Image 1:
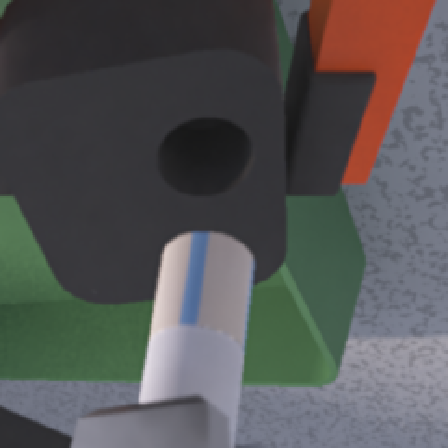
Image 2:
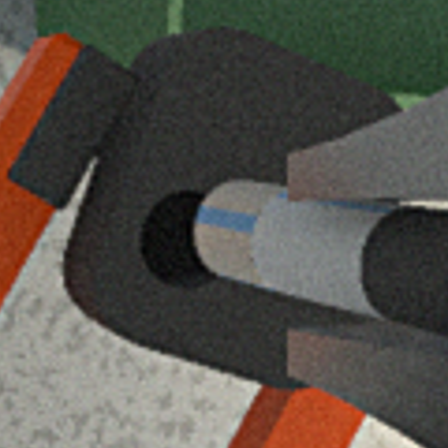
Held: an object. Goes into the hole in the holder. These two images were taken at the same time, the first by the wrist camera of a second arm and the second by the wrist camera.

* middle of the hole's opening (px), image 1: [205, 159]
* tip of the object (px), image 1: [208, 259]
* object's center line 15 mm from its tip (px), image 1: [192, 375]
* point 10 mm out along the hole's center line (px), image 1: [207, 225]
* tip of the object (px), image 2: [236, 229]
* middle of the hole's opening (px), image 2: [187, 240]
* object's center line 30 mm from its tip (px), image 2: [406, 263]
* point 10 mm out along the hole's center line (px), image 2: [217, 248]
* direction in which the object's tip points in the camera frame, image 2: [-0.58, -0.10, 0.81]
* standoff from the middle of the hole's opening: 12.6 mm
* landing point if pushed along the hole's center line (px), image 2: [197, 219]
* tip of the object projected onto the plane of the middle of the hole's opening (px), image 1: [205, 177]
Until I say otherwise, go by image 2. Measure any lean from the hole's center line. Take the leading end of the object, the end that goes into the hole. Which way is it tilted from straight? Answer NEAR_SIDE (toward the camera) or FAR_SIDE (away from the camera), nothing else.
NEAR_SIDE
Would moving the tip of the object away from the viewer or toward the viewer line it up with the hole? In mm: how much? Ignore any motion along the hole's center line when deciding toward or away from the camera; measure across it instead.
toward, 0.5 mm
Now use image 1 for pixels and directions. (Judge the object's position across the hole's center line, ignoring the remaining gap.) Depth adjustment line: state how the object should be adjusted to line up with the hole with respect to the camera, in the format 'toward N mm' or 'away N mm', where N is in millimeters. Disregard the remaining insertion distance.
toward 2.6 mm
